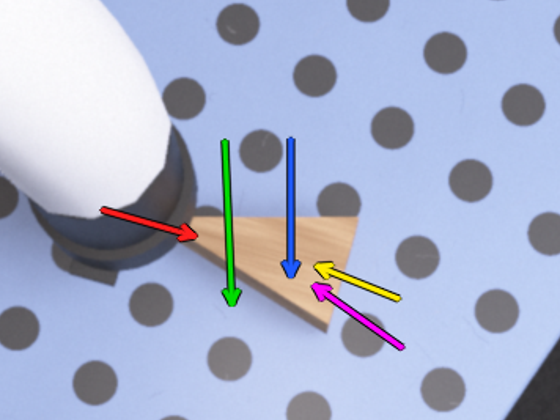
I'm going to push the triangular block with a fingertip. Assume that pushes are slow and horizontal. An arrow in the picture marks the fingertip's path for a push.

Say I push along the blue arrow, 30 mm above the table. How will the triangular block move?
It slides, and turns clockwise by about 25° (seen from above).
